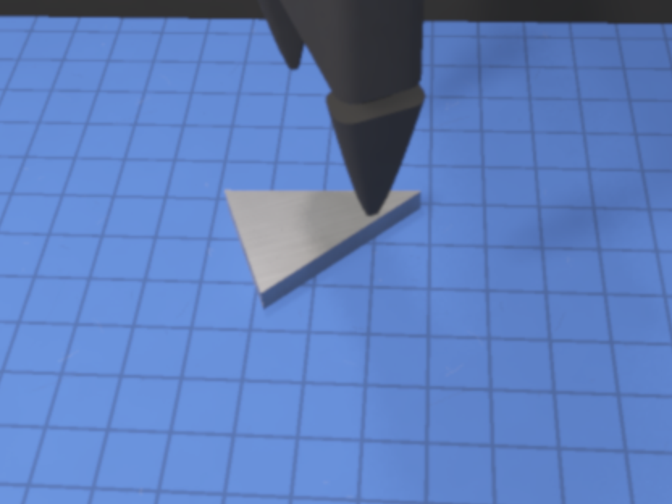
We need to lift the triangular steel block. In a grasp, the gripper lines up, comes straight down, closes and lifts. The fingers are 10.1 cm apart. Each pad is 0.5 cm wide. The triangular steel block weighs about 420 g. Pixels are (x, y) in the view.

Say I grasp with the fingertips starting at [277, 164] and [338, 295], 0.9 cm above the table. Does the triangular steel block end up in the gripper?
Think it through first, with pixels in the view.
Way in: clear.
The fingers overlap it by 0.5 cm from their tips.
Width at the pads: 5.0 cm
Once gripped, the pads press on it about 20° from head-on.
Weight: about 420 g
Center of mass: [303, 231], 0.2 cm horizontally from the middle of where it's gripped
The pads can hold that.
Answer: Yes.
